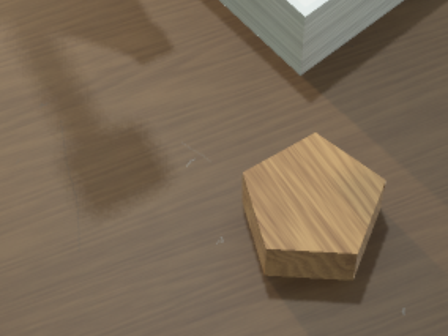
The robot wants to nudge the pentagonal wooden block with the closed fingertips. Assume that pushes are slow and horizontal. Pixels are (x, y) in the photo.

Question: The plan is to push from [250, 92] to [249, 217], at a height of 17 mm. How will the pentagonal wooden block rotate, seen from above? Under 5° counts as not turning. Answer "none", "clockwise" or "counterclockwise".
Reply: counterclockwise

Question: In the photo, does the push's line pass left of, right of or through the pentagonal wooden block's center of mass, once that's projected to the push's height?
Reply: Left of it

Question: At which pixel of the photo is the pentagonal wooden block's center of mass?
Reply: [311, 210]

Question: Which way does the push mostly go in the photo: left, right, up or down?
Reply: down
